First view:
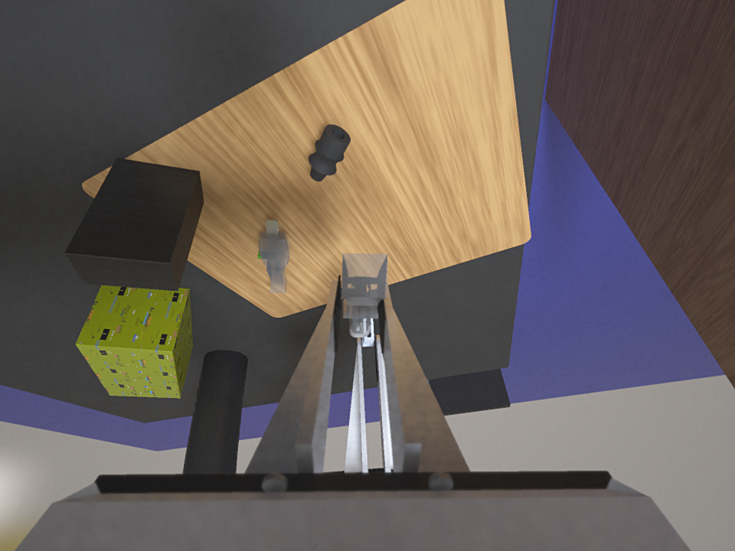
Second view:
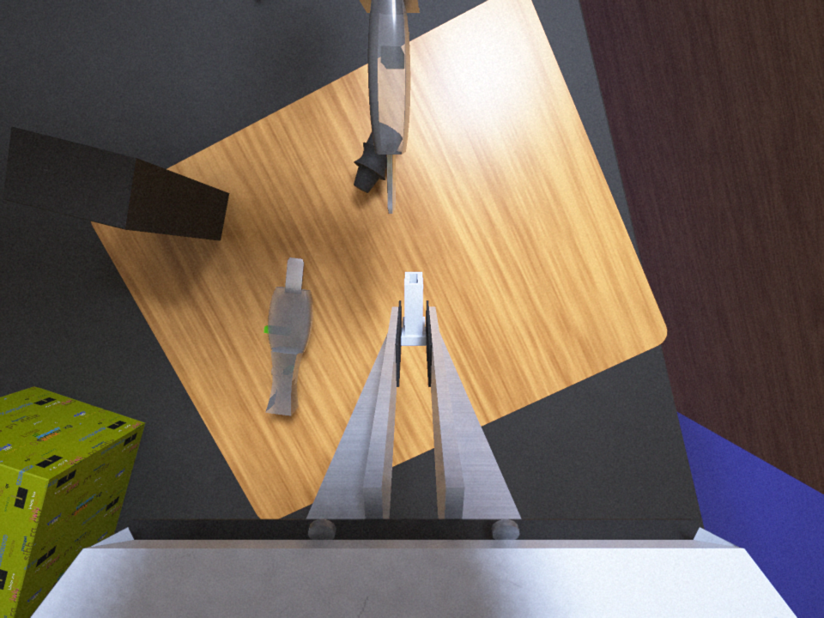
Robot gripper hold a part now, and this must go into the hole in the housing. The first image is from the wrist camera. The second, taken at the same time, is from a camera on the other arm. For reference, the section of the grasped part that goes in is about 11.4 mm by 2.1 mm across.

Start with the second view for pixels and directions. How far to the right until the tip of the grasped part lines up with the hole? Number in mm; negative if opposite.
8.5

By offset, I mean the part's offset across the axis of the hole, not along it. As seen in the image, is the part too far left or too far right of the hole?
Too far left

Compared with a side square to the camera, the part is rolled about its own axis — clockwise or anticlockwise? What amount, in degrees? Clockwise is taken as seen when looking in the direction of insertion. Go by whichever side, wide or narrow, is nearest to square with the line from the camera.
6° clockwise
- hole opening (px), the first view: (368, 329)
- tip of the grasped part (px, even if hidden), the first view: (357, 323)
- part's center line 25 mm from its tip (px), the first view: (358, 316)
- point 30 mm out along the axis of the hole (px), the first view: (370, 321)
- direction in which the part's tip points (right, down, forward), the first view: [-0.06, 0.29, 0.95]
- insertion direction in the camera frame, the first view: [-0.04, 0.31, 0.95]
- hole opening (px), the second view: (413, 278)
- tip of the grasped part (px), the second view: (391, 211)
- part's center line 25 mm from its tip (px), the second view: (391, 141)
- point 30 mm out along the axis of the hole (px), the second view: (413, 204)
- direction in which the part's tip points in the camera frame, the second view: [-0.02, 0.91, 0.42]
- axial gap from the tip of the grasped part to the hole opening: 27.4 mm
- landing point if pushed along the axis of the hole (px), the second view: (393, 278)
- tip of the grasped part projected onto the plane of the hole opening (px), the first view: (357, 329)
